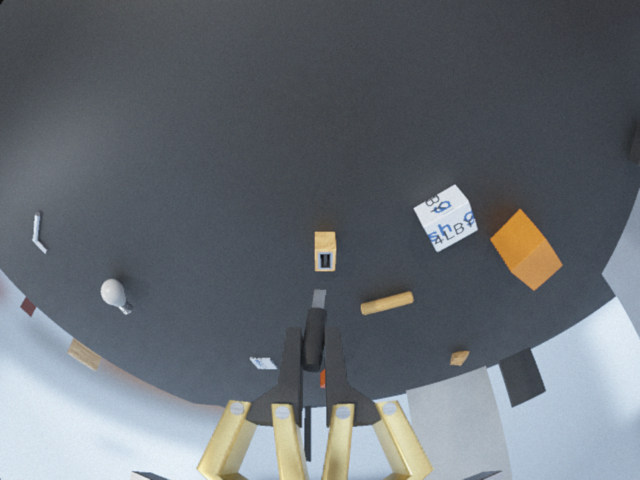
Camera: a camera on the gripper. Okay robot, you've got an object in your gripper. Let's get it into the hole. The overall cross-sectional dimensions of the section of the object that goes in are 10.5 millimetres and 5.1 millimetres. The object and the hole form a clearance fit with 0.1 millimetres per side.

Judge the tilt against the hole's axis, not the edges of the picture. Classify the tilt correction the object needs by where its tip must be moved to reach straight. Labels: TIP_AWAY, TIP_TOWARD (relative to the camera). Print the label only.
TIP_AWAY
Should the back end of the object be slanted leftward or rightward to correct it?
It should be slanted rightward.
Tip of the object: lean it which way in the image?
Left
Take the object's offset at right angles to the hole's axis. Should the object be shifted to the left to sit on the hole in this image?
No
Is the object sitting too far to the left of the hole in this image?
Yes
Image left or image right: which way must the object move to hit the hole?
Image right
